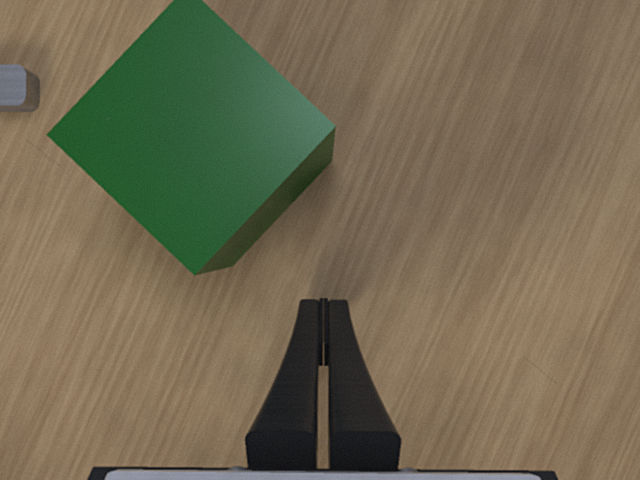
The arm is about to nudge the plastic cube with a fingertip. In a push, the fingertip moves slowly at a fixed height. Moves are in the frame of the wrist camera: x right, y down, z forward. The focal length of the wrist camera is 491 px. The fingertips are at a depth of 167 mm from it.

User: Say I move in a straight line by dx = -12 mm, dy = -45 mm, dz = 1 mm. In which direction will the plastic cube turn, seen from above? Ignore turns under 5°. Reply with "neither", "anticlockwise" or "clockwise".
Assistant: anticlockwise

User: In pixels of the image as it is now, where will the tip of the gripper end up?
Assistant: [288, 177]

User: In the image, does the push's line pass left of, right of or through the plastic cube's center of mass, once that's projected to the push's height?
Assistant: Right of it

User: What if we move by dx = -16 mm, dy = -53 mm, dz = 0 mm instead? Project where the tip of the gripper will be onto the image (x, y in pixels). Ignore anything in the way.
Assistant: [277, 154]

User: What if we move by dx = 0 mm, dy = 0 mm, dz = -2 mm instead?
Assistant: [323, 309]
